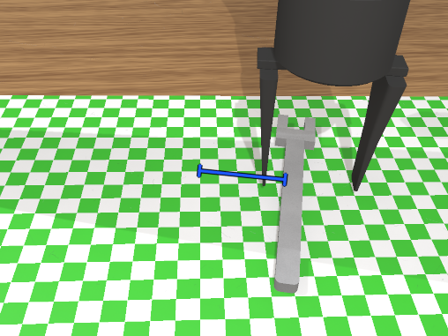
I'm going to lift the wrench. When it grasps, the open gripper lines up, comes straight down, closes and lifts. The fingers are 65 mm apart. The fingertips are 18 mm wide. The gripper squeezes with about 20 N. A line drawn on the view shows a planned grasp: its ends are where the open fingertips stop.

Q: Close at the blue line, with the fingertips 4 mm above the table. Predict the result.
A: A finger hits the wrench on the way in.
